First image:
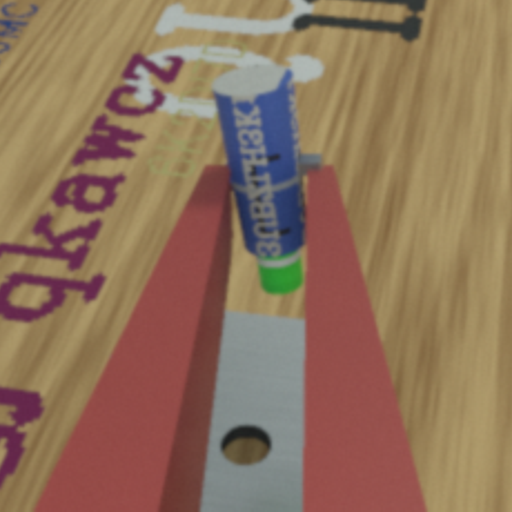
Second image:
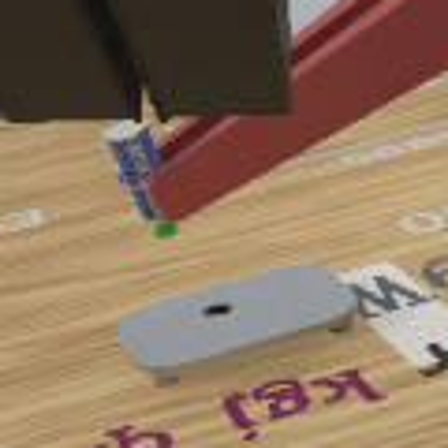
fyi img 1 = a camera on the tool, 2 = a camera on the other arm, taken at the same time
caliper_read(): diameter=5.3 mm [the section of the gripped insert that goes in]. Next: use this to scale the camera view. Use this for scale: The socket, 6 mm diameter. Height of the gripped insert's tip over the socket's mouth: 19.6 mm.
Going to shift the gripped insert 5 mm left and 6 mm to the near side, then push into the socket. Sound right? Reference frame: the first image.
No. Tilt the gripped insert's top 7° right and 12° to the near side, pivoting on its lower end. Then make that move, and guide it straight in.
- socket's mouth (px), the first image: [246, 444]
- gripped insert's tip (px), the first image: [282, 283]
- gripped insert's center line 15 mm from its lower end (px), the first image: [265, 167]
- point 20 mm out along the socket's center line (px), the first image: [242, 317]
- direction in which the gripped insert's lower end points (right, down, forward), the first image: [0.13, 0.96, 0.24]
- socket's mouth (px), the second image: [217, 310]
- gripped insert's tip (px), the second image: [166, 231]
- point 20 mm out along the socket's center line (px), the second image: [200, 226]
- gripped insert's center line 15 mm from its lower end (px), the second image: [143, 173]
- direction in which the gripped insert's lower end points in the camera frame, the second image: [0.26, 0.79, 0.56]
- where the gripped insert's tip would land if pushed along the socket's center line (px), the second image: [183, 313]
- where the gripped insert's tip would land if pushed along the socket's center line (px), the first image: [284, 405]
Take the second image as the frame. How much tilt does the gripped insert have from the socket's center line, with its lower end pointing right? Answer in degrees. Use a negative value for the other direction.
8
